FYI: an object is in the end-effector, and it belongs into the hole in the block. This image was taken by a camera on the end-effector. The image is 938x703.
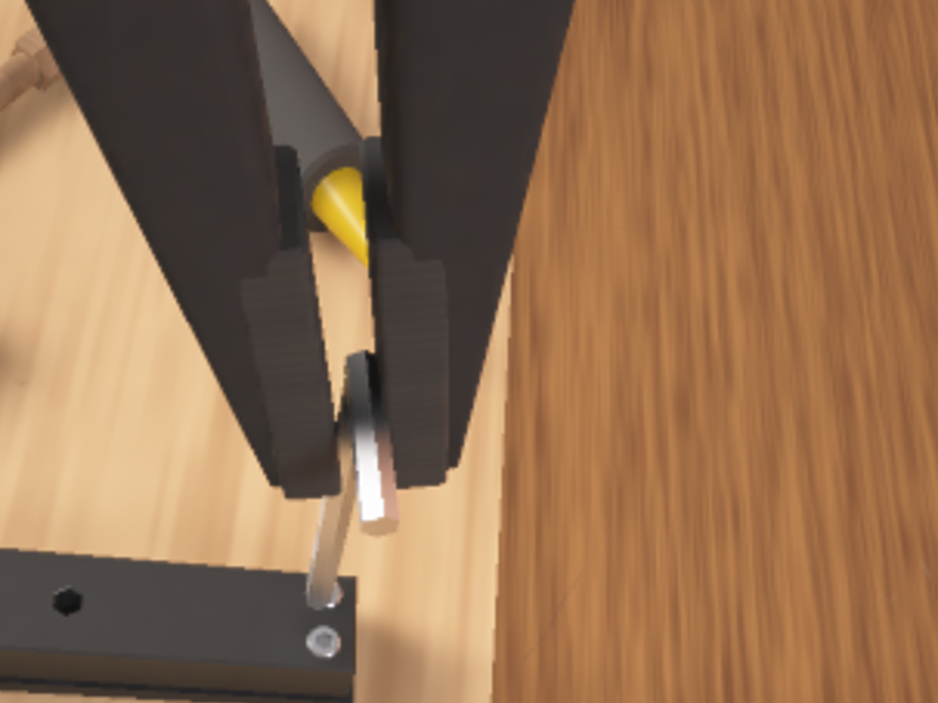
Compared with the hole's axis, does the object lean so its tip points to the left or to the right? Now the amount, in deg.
0 degrees
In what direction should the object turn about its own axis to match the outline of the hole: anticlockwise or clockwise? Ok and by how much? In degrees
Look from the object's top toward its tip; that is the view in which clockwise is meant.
Can't tell exactly from this view: somewhere between 14 degrees clockwise and 15 degrees anticlockwise. I'd look again from closer, or from another side.
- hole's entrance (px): (67, 601)
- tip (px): (317, 598)
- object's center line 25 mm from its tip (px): (335, 516)
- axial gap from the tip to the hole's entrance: 0.0048 m
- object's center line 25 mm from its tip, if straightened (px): (335, 516)
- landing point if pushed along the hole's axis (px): (315, 612)
